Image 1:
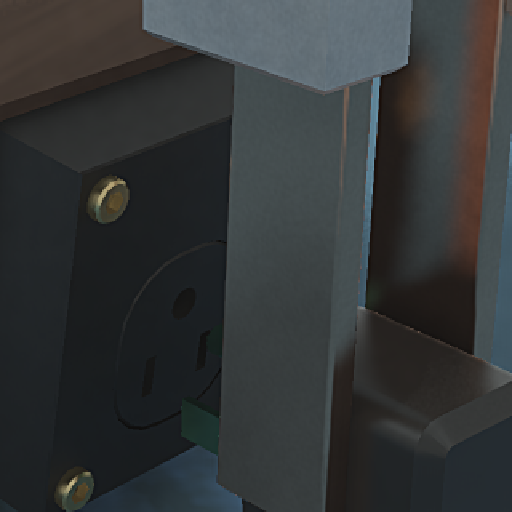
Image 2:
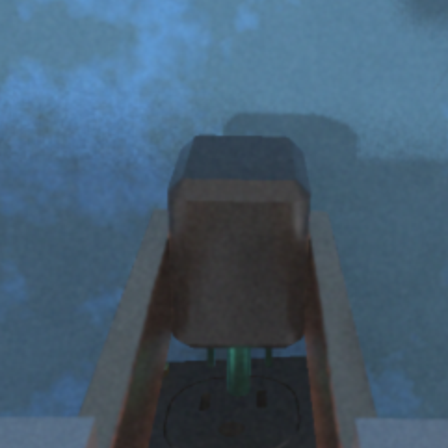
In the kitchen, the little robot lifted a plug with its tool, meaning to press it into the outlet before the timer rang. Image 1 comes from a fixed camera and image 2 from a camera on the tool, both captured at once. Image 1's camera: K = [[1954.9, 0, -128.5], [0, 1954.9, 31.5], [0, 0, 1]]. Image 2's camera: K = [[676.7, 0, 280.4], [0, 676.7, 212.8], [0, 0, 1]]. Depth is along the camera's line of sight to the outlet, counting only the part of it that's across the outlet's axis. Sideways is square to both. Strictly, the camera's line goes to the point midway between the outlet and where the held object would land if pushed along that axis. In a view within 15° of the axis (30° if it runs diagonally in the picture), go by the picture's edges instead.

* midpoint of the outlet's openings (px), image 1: (179, 335)
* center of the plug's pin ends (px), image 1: (213, 372)
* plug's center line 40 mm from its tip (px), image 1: (426, 480)
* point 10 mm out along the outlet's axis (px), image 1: (228, 364)
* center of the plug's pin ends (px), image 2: (239, 373)
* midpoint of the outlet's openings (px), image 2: (232, 413)
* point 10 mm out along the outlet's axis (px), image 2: (230, 372)
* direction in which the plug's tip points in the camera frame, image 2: [-0.03, 0.92, 0.39]
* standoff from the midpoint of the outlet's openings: 9 mm
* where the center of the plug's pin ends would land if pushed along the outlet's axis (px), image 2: (241, 409)
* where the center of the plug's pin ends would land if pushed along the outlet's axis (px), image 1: (170, 346)
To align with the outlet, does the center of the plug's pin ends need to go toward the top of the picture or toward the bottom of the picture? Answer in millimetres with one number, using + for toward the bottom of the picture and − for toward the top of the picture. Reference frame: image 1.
-2
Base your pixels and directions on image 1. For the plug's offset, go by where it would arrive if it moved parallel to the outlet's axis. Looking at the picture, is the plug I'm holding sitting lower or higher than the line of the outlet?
lower
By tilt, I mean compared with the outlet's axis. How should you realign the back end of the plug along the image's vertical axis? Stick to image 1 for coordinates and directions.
Tilt it down
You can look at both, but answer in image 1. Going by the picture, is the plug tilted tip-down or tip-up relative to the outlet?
tip-down
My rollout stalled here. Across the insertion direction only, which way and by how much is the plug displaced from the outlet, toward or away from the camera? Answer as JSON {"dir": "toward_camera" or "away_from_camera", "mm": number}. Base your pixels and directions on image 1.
{"dir": "toward_camera", "mm": 1}
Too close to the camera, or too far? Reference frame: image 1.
Too close.
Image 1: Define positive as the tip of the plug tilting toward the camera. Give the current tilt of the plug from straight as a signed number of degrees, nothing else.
-7
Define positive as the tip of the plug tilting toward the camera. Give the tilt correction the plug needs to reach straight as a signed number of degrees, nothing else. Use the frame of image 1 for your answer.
7
